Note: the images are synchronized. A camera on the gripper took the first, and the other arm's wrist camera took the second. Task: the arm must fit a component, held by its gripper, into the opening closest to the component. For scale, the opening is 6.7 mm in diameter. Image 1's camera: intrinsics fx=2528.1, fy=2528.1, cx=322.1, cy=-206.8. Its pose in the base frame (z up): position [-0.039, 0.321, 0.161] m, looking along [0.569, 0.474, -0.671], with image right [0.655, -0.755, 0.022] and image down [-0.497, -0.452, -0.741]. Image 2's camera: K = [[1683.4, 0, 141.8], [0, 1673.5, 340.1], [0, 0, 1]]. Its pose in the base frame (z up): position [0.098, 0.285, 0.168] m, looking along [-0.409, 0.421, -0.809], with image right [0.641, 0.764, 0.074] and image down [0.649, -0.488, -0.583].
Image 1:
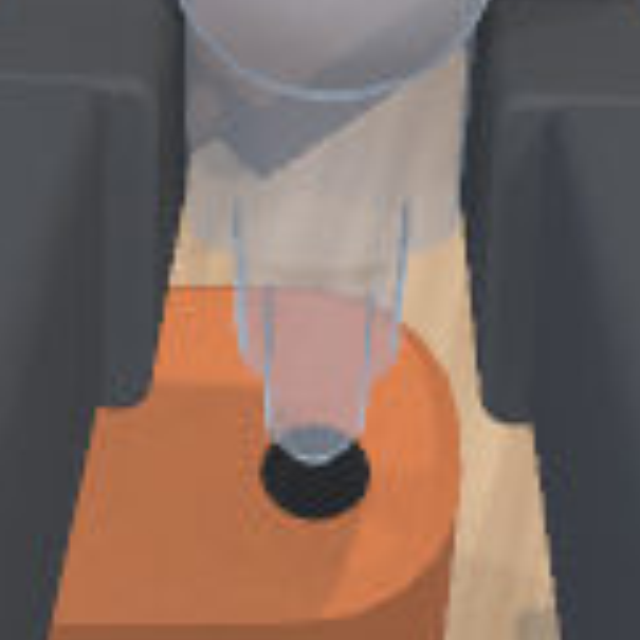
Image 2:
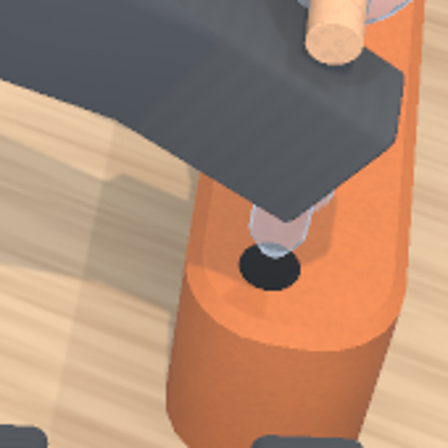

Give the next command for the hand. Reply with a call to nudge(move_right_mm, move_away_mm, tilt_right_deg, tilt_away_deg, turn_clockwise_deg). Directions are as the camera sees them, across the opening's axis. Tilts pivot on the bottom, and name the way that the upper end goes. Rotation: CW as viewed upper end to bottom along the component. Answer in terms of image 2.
nudge(0.0, -0.2, 0, 0, 0)
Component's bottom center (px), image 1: [313, 440]
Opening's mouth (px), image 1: [315, 471]
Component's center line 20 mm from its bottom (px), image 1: [321, 230]
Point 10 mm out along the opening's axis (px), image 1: [318, 375]
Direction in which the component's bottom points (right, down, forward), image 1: [-0.03, 0.74, 0.67]
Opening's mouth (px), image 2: [269, 266]
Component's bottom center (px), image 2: [274, 246]
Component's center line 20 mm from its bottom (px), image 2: [303, 116]
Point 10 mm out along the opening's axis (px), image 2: [282, 206]
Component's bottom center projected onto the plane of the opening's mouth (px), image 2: [269, 265]
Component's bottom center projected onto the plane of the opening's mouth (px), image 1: [312, 471]
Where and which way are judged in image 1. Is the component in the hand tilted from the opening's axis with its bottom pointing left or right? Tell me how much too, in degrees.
0°
